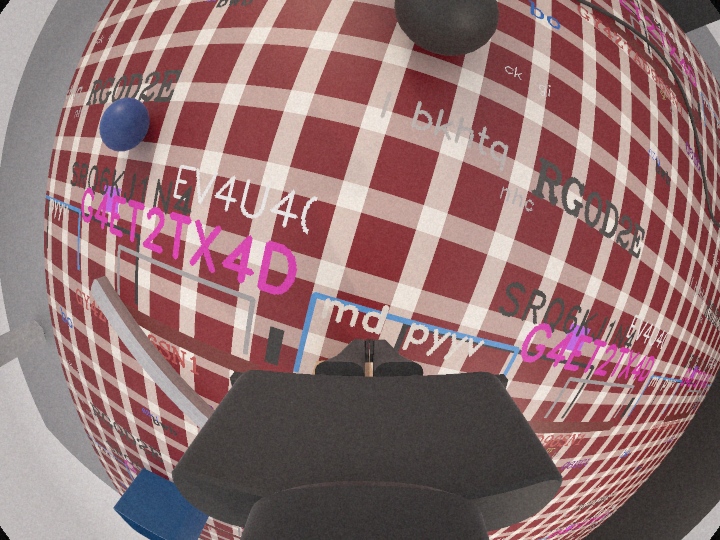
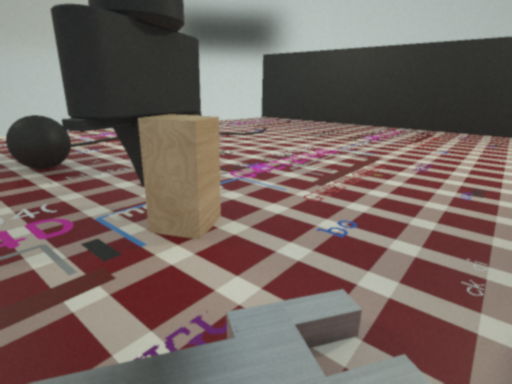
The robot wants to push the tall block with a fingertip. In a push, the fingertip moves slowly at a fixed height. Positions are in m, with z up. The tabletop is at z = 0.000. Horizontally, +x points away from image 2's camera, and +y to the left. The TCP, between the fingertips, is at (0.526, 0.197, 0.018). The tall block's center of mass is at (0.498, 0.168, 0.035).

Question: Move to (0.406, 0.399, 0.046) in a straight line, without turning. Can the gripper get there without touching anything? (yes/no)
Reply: yes
